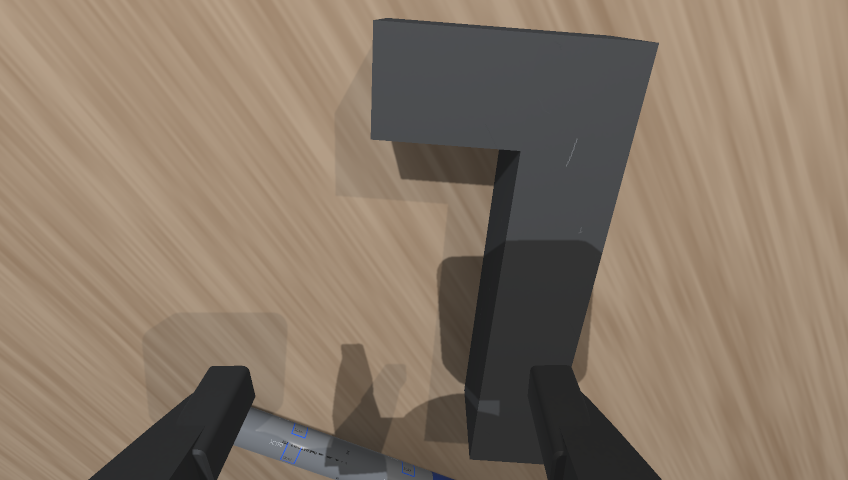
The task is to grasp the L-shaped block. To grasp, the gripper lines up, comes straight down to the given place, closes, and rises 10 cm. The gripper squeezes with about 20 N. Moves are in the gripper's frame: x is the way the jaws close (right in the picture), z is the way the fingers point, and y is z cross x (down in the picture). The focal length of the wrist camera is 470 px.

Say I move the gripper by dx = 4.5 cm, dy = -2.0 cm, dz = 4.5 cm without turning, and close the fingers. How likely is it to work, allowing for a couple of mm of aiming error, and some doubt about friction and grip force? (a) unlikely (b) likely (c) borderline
c

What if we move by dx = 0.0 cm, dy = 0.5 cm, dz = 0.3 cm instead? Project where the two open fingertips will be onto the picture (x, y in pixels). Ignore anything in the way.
[261, 389] and [524, 389]

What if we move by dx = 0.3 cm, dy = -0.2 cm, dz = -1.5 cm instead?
[237, 434] and [560, 435]

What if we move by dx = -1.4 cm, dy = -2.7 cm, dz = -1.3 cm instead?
[109, 309] and [467, 308]

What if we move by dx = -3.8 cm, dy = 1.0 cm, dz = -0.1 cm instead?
[85, 420] and [346, 420]

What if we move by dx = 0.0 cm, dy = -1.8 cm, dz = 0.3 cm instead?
[239, 301] and [531, 299]
